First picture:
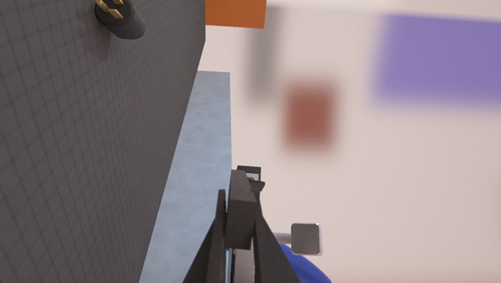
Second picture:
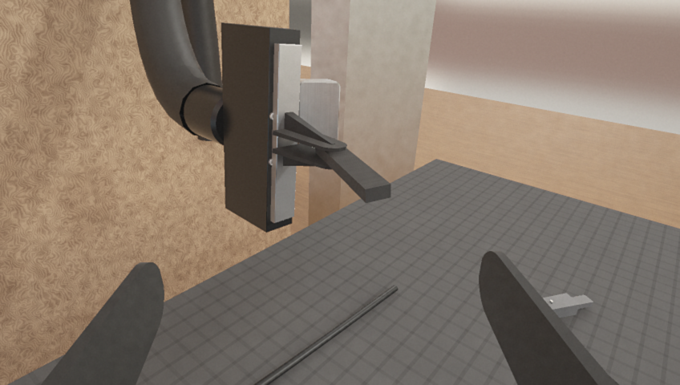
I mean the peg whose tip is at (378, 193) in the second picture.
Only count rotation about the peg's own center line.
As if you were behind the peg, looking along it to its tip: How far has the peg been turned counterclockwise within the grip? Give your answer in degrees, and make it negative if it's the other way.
-9
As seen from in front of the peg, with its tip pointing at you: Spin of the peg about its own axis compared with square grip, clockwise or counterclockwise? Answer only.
Counterclockwise
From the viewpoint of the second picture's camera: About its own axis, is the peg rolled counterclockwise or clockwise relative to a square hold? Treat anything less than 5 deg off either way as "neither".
Counterclockwise
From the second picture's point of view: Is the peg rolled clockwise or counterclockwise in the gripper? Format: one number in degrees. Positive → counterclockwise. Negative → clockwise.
9
